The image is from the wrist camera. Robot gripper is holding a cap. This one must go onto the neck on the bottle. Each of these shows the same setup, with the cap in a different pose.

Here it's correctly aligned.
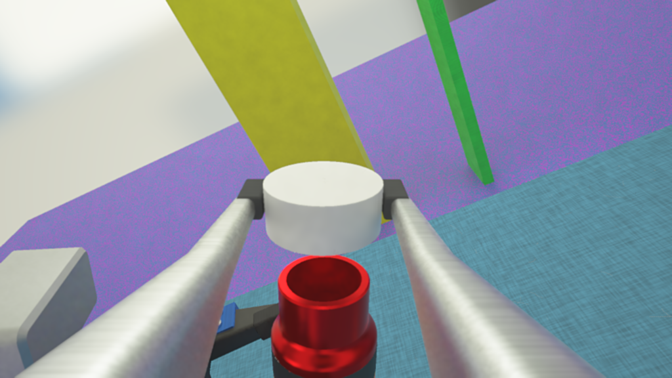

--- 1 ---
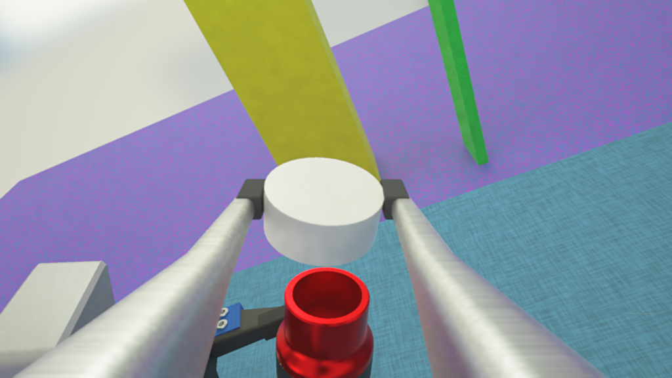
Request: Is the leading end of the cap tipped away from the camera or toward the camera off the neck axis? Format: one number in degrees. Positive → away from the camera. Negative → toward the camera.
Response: 6.8
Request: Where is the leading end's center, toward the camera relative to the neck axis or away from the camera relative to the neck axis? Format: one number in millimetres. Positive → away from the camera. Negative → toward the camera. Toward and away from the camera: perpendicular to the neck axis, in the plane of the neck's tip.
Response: -3
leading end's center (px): (320, 226)
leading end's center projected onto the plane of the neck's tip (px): (317, 297)
